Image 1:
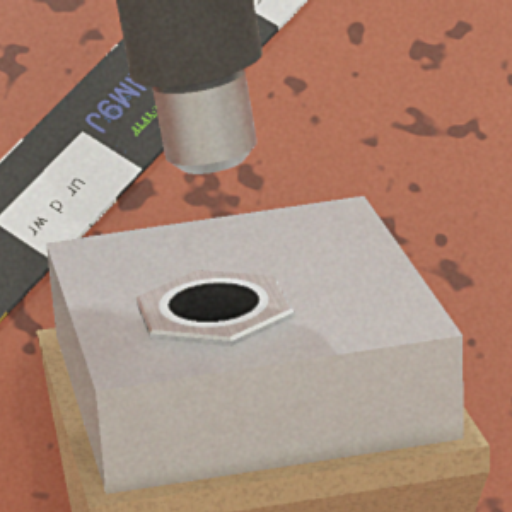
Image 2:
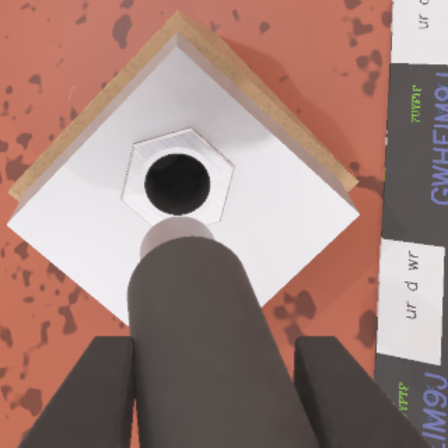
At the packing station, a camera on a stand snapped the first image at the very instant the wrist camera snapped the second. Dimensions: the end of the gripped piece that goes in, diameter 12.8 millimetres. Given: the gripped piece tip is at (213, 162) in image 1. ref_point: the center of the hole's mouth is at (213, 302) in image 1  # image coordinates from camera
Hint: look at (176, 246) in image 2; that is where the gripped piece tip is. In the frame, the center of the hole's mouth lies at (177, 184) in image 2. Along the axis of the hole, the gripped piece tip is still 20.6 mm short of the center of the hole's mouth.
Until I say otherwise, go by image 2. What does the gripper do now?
Swing the gripped piece's back end 8° left, pivoting on its tip. Move the gripped piece 2.2 mm to the near side. Then push it straight in.
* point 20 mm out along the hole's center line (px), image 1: (204, 172)
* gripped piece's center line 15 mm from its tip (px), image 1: (194, 58)
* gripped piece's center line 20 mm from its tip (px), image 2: (194, 317)
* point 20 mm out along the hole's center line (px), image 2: (176, 232)
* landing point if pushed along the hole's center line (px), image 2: (177, 195)
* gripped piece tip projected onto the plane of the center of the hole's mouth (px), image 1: (222, 295)
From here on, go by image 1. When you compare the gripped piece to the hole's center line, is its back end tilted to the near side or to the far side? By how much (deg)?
5° to the far side
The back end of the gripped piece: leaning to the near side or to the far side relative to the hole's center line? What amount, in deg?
5° to the far side
